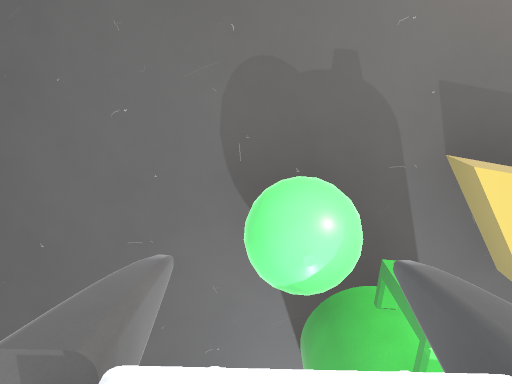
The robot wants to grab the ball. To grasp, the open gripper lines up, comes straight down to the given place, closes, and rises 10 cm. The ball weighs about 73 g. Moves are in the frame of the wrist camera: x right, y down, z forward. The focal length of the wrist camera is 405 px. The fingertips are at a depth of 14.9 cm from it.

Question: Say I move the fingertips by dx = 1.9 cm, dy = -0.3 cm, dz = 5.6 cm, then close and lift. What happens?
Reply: It's held firmly, and lifts cleanly.
